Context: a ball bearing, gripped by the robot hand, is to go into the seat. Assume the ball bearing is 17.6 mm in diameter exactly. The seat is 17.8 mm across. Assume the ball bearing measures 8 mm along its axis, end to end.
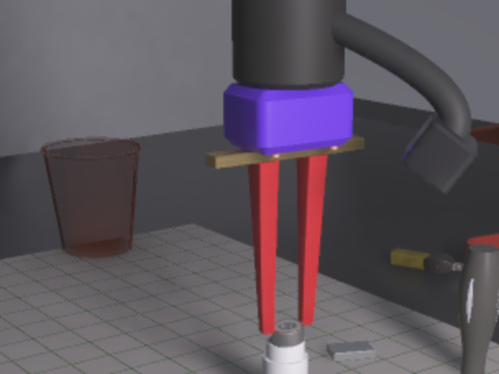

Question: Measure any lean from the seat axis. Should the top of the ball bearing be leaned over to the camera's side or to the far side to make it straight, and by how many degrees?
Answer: To the far side, 6.1 degrees.
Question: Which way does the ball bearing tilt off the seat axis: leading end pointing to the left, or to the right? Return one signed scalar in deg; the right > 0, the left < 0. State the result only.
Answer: 4.4
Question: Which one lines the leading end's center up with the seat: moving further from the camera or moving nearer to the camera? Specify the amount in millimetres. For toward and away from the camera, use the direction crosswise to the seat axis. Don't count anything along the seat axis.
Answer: Can't tell exactly from this view: somewhere between 3.0 mm nearer and 7.0 mm further. A closer look or another angle would help.
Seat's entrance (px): [285, 340]
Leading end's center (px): [288, 339]
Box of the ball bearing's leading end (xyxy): [271, 331, 304, 346]
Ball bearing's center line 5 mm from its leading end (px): [287, 330]
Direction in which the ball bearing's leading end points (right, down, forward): [0.07, 0.86, 0.51]
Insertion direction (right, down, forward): [-0.01, 0.91, 0.42]
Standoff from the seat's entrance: 2.3 mm
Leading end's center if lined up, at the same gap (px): [285, 336]
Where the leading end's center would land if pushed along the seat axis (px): [288, 343]
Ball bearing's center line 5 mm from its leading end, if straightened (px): [288, 330]
